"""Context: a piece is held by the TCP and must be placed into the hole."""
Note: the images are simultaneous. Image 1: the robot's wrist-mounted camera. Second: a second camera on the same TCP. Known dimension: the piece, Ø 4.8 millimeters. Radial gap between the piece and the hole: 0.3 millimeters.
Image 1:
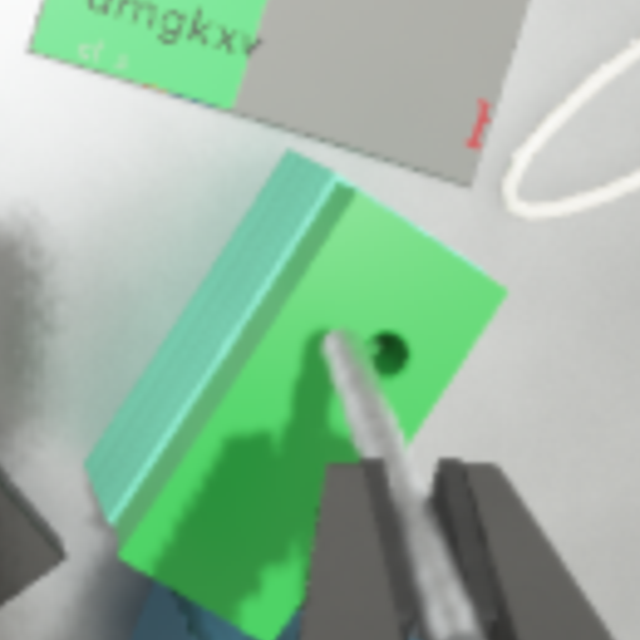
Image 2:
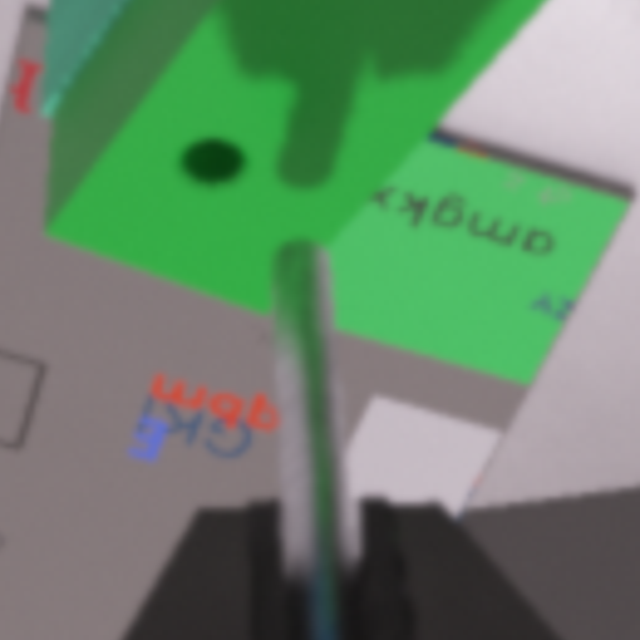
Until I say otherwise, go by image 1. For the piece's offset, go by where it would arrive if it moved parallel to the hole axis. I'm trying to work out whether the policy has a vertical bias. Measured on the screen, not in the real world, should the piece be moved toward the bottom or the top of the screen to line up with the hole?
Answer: Bottom
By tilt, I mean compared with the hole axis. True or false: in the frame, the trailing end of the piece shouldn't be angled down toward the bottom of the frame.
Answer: True
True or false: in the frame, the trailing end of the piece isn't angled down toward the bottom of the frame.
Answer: False
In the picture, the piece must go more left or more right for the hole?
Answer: More right
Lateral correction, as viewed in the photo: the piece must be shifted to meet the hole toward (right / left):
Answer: Right
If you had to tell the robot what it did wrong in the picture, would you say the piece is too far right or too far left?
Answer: I'd say it's too far left.
